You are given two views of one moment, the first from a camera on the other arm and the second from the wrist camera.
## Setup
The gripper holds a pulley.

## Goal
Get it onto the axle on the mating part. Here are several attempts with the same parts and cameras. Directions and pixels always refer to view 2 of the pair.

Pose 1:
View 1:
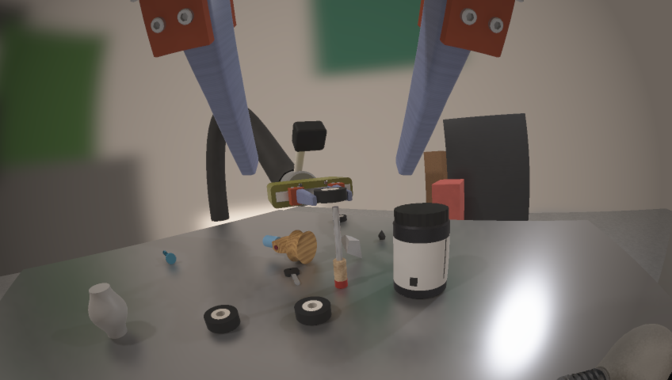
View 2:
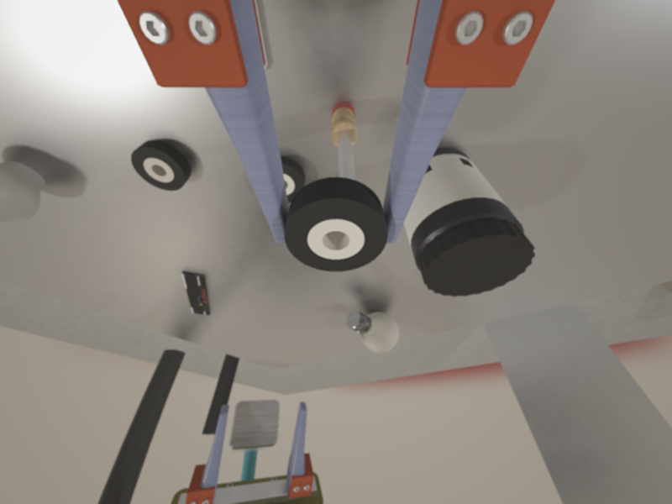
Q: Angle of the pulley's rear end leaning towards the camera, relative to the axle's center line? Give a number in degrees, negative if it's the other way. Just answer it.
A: 0
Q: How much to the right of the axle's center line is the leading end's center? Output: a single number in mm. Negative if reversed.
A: -4.8
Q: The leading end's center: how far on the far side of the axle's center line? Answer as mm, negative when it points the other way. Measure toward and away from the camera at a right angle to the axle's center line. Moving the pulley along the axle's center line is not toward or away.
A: +1.3
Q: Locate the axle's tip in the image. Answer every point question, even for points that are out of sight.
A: [348, 201]

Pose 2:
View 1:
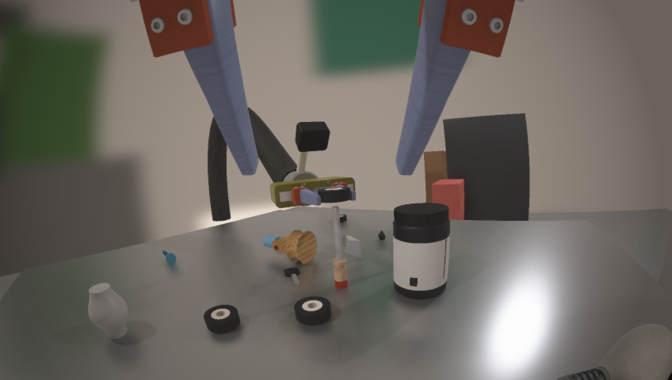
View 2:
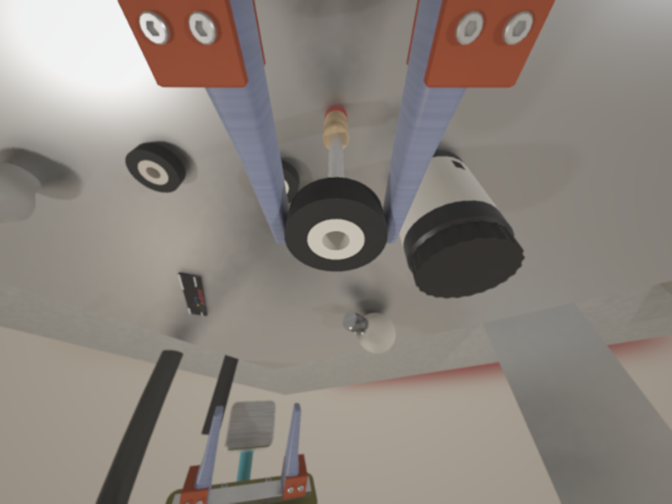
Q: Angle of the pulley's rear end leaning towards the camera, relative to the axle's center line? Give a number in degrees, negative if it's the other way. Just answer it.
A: 0
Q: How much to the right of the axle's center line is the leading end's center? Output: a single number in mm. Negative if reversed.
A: 0.0
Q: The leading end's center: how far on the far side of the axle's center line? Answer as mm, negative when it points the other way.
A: 0.0
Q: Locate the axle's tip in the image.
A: [335, 205]

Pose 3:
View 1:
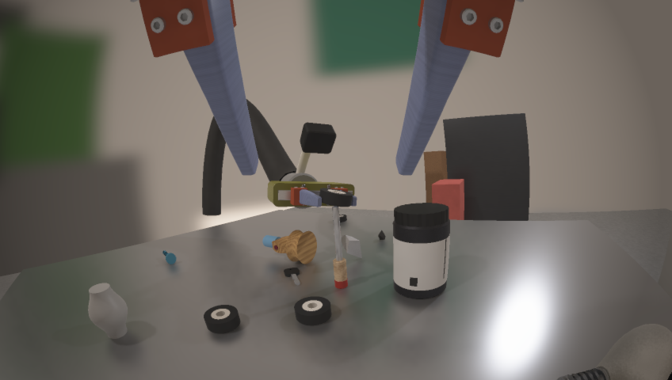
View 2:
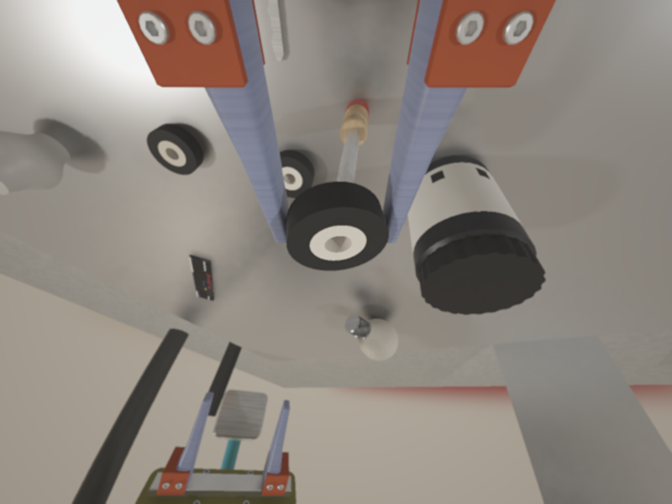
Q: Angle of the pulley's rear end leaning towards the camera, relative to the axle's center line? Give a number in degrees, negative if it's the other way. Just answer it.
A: -5
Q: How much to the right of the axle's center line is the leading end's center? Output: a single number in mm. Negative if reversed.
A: -1.4
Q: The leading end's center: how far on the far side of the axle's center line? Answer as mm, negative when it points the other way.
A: +4.4
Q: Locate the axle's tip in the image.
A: [341, 201]

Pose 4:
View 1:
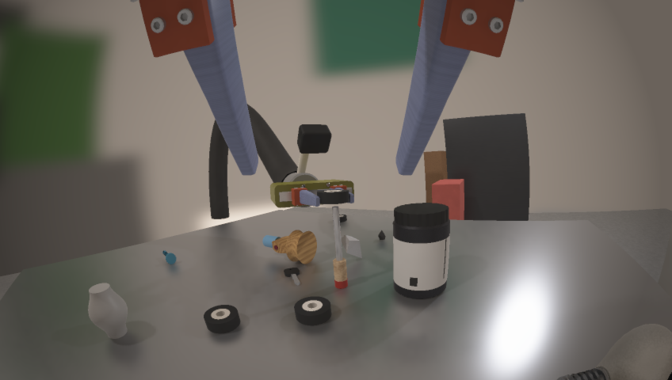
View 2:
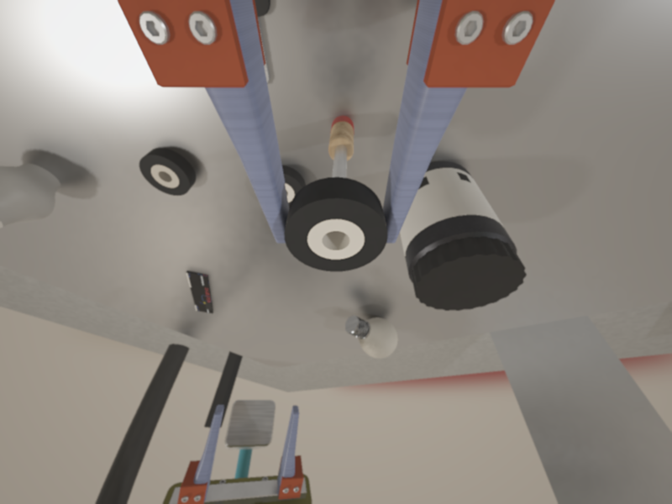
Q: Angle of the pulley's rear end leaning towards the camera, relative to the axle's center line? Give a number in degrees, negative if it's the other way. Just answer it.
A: 0
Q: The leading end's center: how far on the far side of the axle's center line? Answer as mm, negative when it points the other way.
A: -5.3
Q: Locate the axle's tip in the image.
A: [336, 220]
